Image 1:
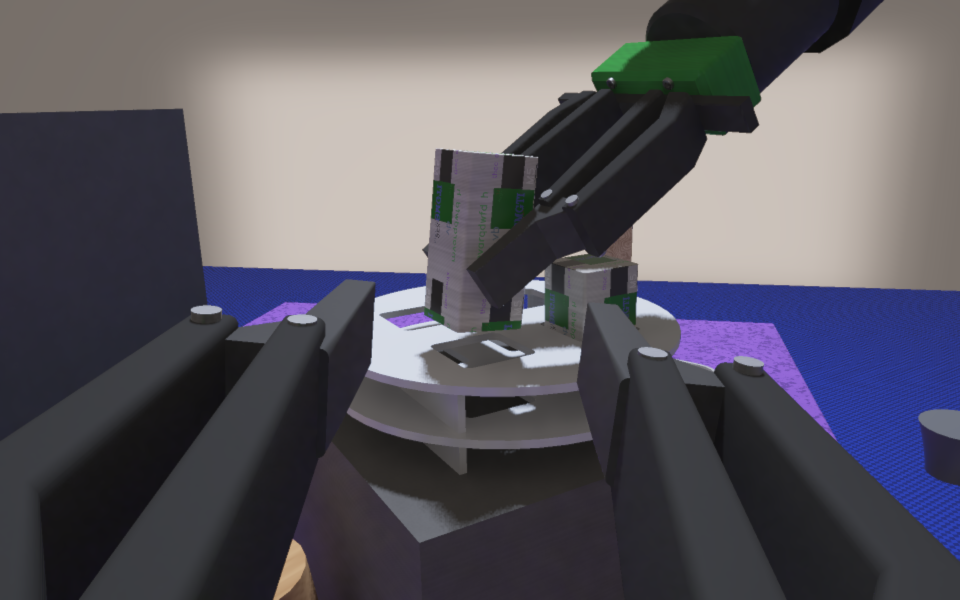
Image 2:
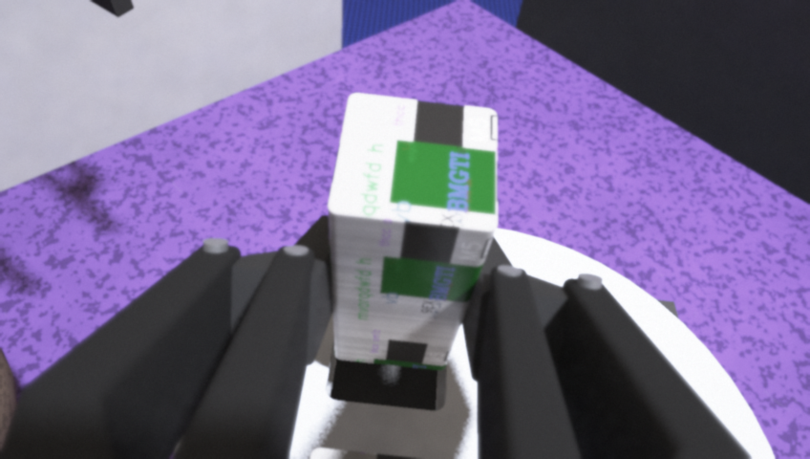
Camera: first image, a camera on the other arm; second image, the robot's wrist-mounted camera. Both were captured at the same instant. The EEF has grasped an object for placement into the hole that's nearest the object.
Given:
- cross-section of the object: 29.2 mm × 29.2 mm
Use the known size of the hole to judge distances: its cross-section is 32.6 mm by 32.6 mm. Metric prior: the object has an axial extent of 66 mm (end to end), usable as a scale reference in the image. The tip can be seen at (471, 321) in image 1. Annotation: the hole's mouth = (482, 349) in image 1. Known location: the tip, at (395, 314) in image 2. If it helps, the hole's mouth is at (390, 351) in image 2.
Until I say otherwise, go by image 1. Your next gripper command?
Swing the object's back end 6 degrees left and 3 degrees closer to the camera, pivoting on its tip. Shift the object 4 mm right and 2 mm farther from the camera. Then slide it straight in.
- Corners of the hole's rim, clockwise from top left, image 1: (427, 345), (495, 331), (538, 352), (466, 369)
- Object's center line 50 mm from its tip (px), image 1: (482, 194)
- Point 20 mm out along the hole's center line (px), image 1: (481, 301)
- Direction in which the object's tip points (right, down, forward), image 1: [-0.08, 0.97, 0.21]
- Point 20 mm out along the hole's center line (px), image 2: (395, 312)
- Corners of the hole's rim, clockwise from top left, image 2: (340, 297), (448, 309), (445, 412), (323, 398)
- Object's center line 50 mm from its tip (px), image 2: (410, 206)
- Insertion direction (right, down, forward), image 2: [-0.09, 0.65, 0.76]
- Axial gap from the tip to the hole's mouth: 12 mm
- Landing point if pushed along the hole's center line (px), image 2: (391, 337)
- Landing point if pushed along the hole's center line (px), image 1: (472, 351)
